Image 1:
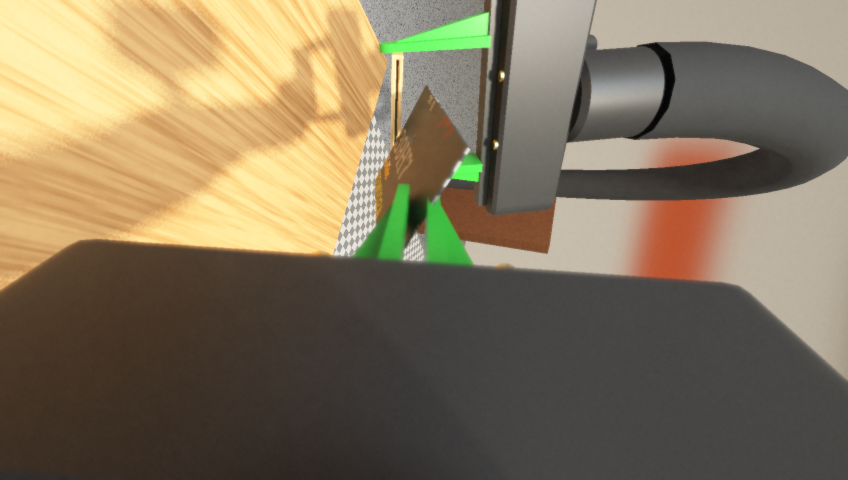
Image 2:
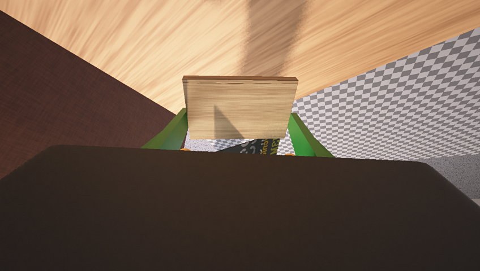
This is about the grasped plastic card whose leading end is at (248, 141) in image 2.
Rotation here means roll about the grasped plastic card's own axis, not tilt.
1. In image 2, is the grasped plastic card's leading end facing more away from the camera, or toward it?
Toward
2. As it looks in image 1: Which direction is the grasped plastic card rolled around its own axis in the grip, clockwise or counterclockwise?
Clockwise
